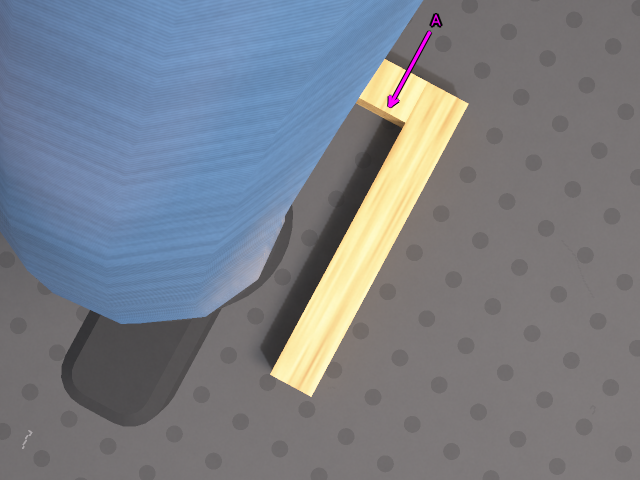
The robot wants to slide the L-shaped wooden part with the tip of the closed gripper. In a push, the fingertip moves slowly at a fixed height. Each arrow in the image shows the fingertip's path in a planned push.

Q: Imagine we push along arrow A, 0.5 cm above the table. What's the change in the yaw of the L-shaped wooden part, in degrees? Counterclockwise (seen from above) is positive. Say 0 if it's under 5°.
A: 0
